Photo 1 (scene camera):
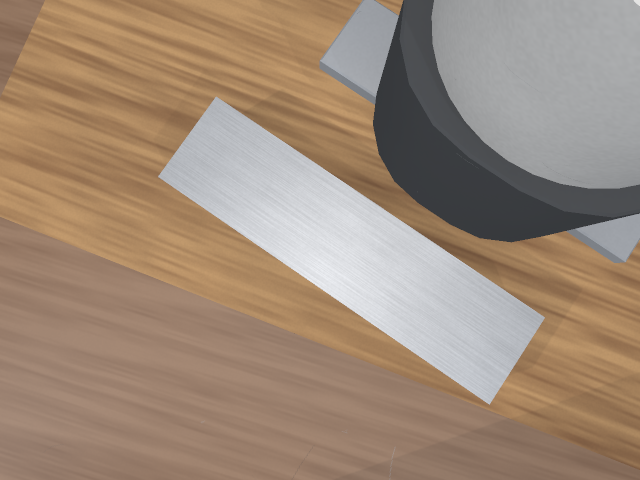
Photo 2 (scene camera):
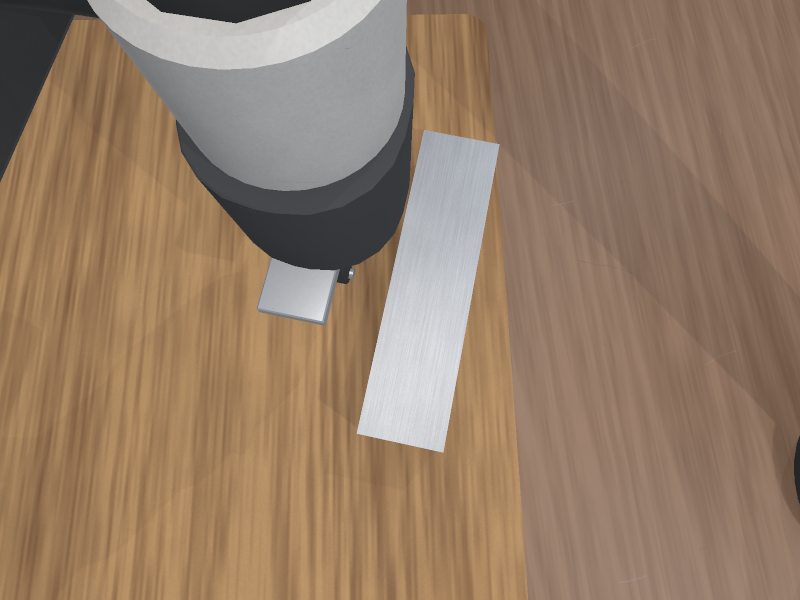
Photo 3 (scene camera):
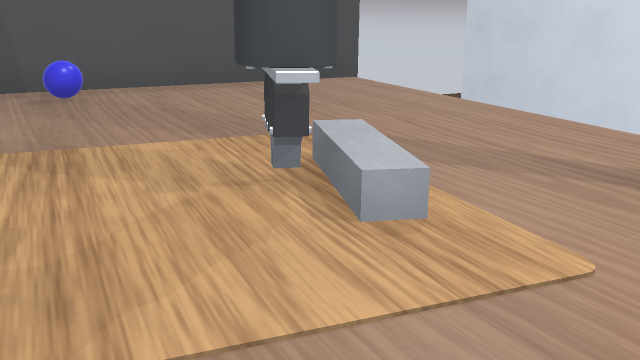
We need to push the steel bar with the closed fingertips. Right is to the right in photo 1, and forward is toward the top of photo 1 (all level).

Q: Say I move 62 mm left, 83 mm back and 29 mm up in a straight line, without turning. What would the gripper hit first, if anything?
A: The steel bar
